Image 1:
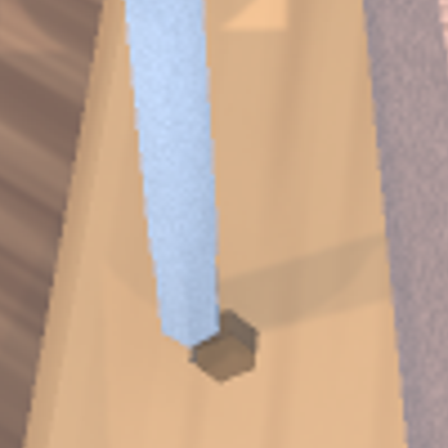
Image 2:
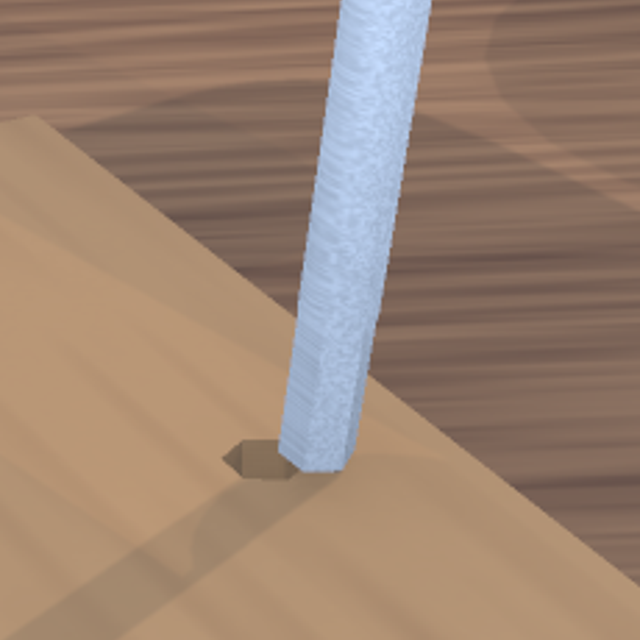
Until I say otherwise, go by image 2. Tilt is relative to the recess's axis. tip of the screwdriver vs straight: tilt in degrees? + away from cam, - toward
+6°

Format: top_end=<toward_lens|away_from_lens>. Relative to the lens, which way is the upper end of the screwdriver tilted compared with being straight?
top_end=toward_lens

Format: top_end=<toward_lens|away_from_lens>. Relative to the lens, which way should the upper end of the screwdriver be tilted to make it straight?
top_end=away_from_lens

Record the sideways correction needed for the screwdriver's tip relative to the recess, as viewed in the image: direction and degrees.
Right, 4°

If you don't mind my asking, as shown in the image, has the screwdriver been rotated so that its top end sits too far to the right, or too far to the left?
Its top end sits 4° too far to the right.

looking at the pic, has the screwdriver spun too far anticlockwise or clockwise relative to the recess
anticlockwise

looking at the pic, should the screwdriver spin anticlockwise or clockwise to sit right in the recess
clockwise

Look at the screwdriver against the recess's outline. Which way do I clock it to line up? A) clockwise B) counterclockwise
A

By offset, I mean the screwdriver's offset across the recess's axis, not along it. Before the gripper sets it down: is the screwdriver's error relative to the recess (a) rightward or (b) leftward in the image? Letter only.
a

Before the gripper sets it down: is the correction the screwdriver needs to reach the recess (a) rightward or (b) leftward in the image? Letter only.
b

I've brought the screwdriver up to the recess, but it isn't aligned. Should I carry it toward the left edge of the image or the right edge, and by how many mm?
The left edge, 2.8 mm
